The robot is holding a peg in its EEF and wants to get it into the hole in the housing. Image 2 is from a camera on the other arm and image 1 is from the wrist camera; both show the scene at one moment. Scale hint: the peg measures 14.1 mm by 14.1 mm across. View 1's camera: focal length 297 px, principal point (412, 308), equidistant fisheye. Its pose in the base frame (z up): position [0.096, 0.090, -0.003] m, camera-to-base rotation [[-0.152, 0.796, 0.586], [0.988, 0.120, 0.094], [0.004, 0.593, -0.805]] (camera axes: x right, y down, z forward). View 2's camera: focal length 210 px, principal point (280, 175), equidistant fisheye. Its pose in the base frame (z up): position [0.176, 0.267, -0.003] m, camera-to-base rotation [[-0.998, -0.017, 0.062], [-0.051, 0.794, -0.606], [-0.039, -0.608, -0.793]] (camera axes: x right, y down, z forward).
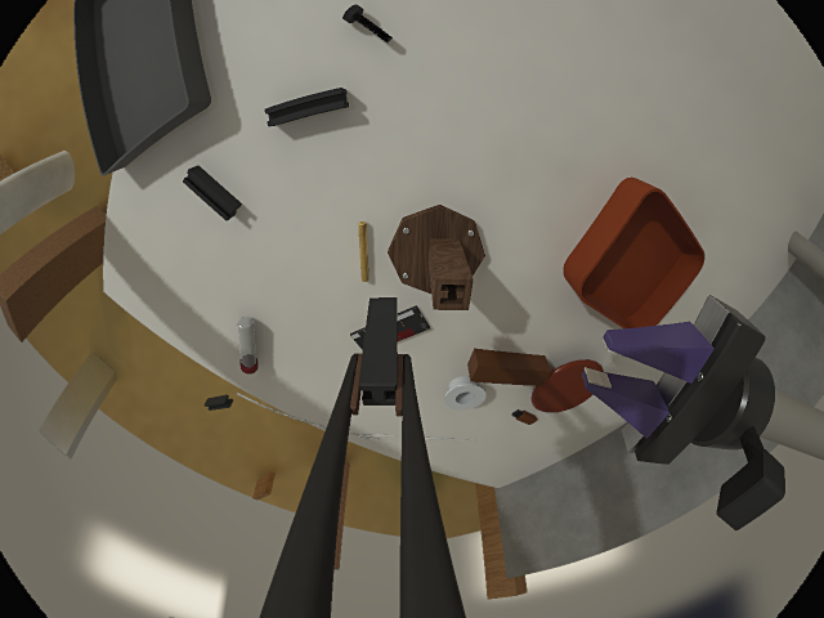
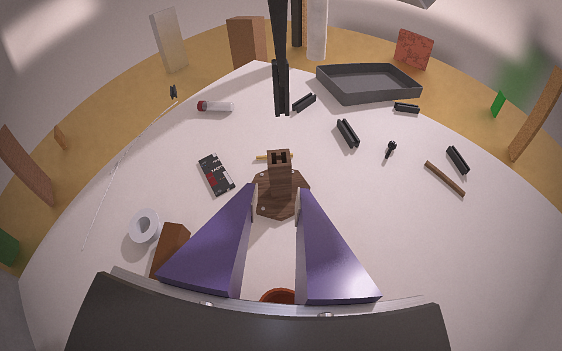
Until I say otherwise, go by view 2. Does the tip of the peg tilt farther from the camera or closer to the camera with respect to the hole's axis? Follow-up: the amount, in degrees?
2° farther
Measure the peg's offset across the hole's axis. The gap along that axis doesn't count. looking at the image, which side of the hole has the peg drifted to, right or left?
right
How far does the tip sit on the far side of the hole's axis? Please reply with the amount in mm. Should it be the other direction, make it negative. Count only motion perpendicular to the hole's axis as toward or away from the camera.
+40.4
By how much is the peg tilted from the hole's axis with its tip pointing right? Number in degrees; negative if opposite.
0
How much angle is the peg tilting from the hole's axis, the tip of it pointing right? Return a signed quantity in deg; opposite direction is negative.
0
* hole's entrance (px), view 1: (452, 295)
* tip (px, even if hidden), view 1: (383, 307)
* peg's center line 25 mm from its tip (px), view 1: (381, 339)
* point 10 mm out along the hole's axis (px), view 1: (454, 304)
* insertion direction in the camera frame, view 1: [0.00, -0.59, 0.81]
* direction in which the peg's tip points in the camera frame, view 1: [-0.04, -0.59, 0.81]
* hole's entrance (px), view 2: (278, 157)
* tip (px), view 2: (281, 112)
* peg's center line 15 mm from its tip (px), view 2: (281, 100)
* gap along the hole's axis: 24.0 mm
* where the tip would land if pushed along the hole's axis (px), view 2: (282, 130)
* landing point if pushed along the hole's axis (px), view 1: (386, 283)
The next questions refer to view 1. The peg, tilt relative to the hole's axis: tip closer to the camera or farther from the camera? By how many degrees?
0°
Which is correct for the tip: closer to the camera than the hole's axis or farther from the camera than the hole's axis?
closer
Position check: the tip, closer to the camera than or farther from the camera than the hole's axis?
closer
